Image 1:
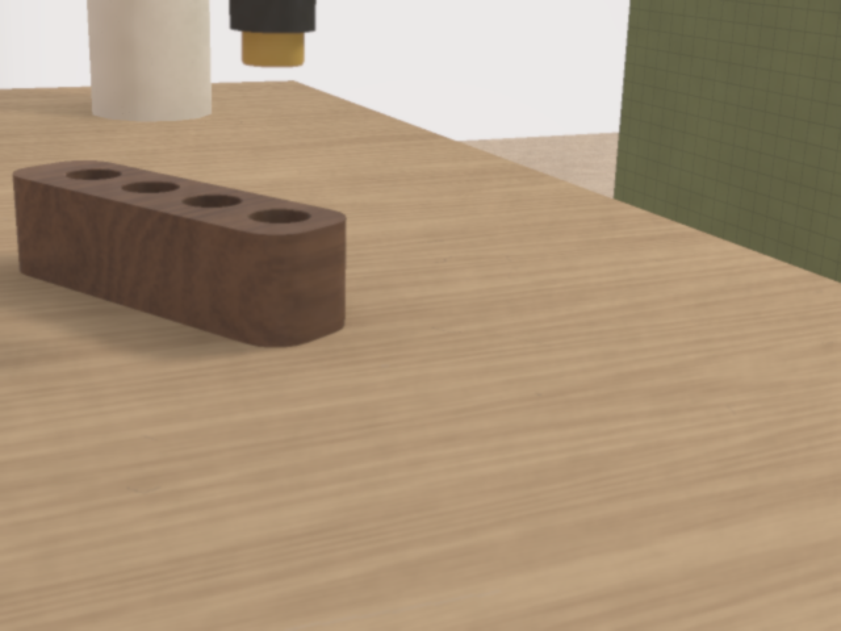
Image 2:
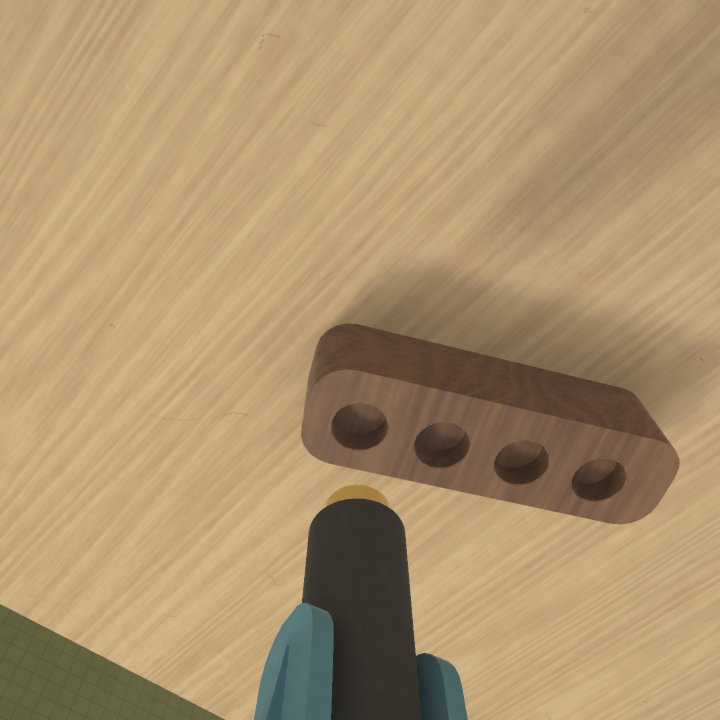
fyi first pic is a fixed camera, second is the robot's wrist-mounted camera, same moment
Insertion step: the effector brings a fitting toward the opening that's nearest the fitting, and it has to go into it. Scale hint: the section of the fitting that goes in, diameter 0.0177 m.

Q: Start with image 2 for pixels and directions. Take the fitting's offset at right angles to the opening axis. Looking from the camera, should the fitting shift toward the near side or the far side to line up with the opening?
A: Far side

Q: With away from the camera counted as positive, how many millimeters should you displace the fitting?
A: 4.6 mm

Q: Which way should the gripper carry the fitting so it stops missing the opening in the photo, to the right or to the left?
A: It should carry it to the right.

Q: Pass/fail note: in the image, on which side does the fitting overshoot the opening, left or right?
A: Left

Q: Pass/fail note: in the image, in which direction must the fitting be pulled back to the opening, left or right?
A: Right
